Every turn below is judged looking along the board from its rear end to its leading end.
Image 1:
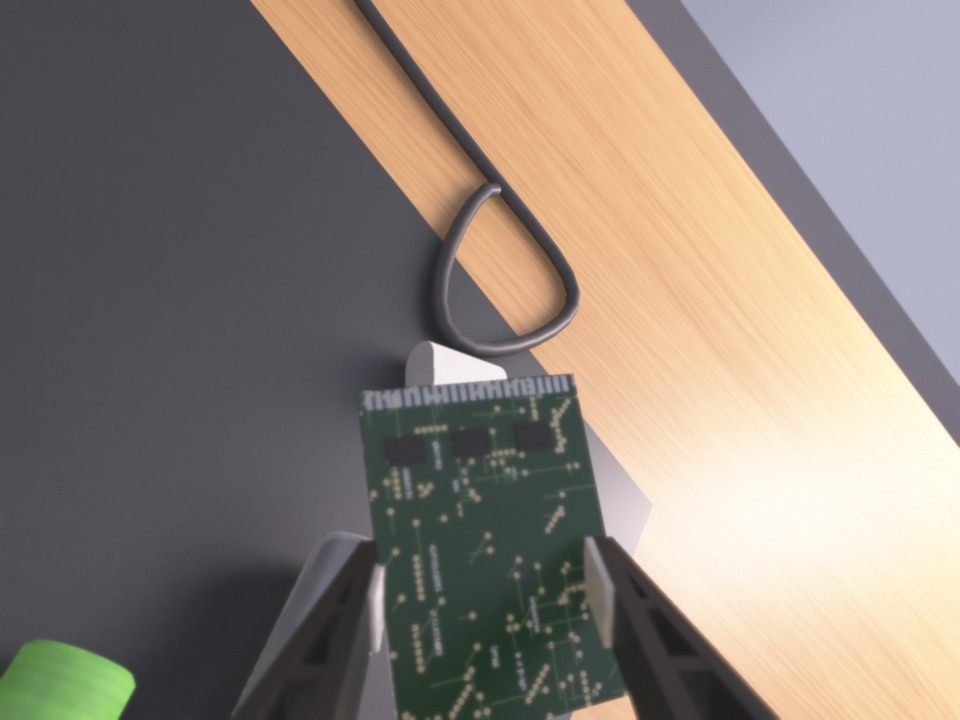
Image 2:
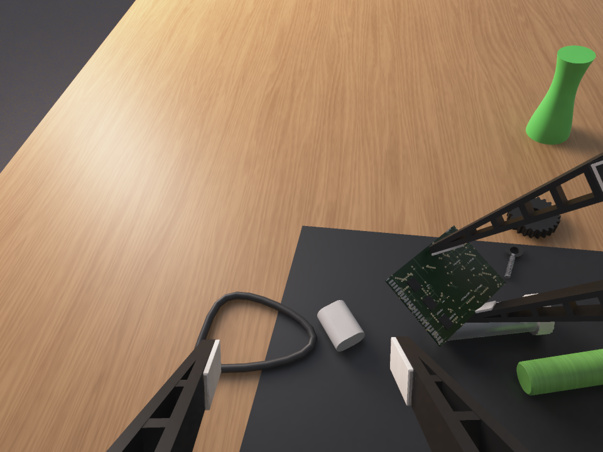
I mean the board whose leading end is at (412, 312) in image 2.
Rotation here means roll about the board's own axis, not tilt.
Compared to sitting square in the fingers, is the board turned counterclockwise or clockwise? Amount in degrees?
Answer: 17° clockwise
